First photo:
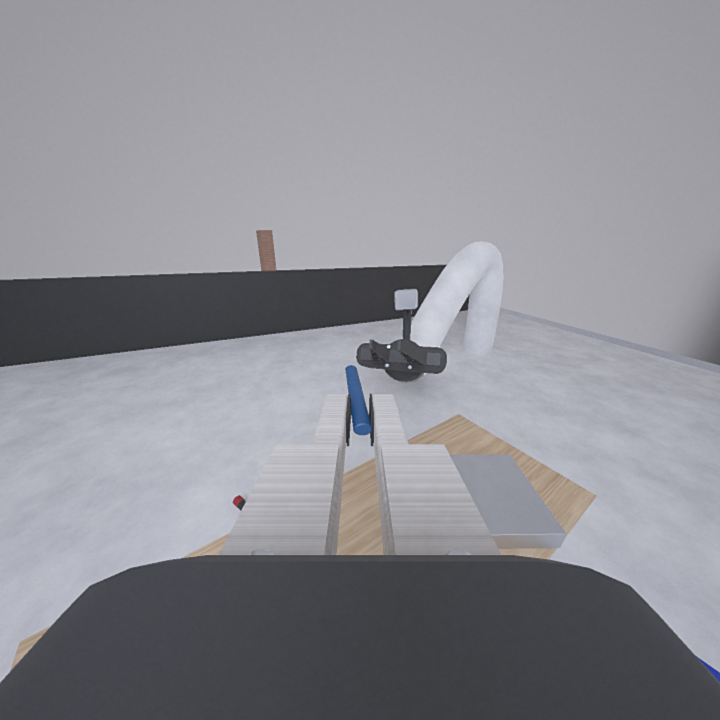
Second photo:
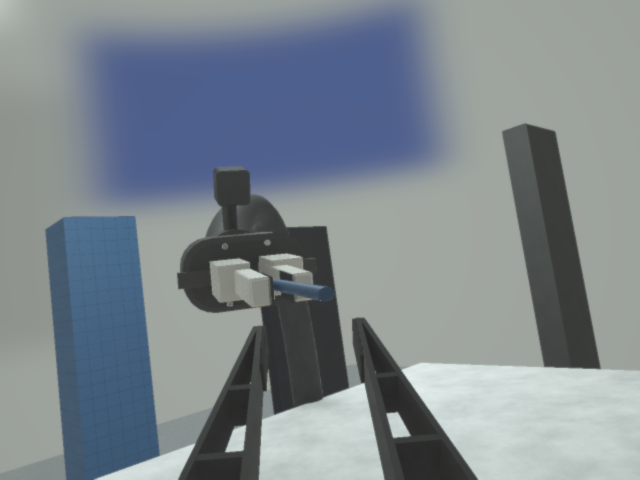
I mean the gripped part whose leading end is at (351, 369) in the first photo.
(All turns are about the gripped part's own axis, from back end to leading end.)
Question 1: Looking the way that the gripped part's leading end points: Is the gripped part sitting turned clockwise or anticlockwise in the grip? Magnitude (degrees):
3° clockwise
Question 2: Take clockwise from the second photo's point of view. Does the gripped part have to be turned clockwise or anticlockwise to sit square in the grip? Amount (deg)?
3° clockwise
